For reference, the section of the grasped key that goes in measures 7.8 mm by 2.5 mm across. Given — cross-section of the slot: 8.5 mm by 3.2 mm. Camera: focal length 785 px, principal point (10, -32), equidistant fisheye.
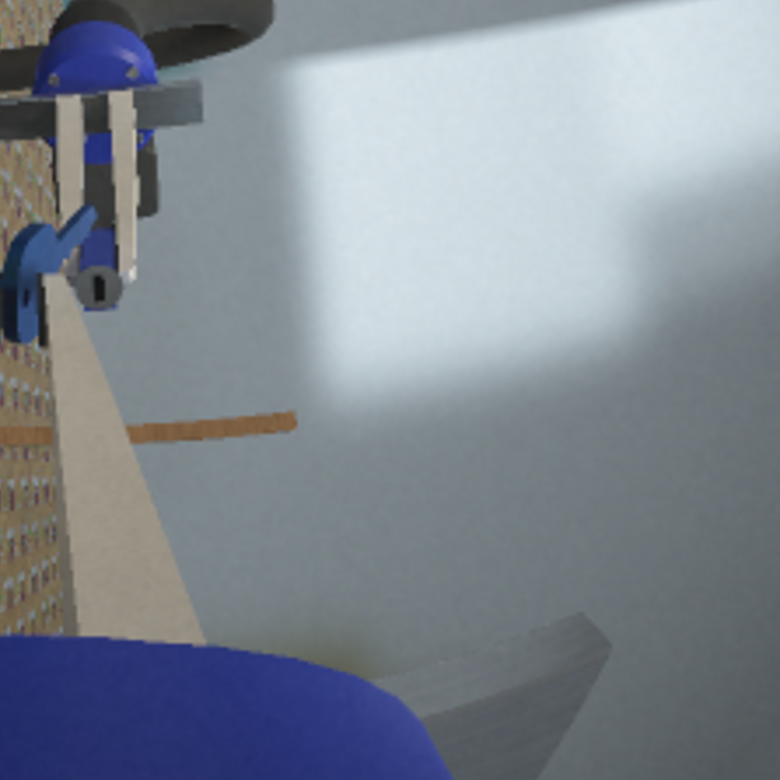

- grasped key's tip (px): (90, 215)
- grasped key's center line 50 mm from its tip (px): (20, 294)
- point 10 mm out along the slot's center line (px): (98, 301)
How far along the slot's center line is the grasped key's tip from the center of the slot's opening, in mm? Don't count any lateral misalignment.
Can't tell exactly from this far: roughly 6 to 29 mm. A closer look would help.
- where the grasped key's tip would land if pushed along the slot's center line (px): (91, 204)
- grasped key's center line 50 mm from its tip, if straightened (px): (84, 284)
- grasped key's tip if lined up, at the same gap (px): (98, 301)
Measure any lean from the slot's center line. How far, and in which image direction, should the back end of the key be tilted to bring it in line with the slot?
14.9° to the right
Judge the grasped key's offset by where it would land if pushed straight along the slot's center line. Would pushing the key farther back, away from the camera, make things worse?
No
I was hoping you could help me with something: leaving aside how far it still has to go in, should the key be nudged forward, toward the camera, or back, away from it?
back
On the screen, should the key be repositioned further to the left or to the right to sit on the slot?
It should be repositioned further to the right.
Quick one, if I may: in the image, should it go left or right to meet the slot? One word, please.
right
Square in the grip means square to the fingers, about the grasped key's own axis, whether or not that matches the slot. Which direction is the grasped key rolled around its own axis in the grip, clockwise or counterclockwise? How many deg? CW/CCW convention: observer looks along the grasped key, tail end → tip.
Can't tell exactly from this view: probably between 5.0 degrees clockwise and 28.0 degrees counterclockwise. I'd look again from closer, or from another side.
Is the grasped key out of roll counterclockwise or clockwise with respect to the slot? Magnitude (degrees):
Can't tell exactly from this view: probably between 29.0 degrees clockwise and 4.0 degrees counterclockwise. A closer look or another angle would help.
